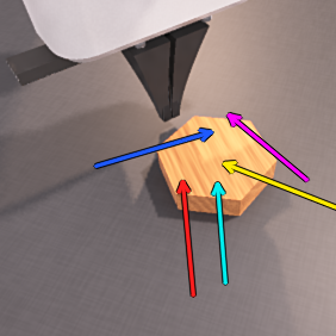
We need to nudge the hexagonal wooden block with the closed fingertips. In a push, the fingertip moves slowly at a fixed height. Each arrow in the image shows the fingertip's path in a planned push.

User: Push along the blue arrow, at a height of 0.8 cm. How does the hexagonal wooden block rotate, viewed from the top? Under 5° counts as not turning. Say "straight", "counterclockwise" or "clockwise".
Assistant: clockwise
